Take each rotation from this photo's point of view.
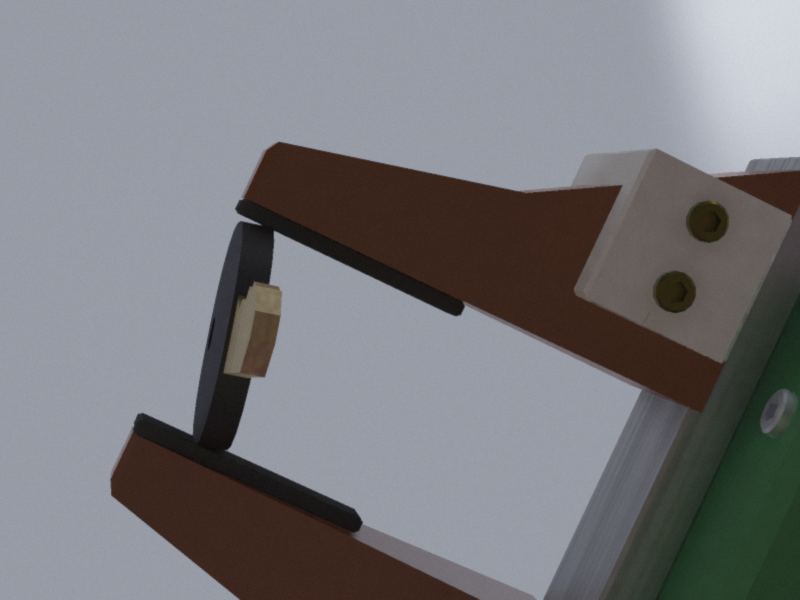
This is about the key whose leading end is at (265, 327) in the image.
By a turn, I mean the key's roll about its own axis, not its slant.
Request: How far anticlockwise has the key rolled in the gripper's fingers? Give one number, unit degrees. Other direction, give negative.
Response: 13.7
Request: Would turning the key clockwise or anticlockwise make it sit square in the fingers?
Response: clockwise
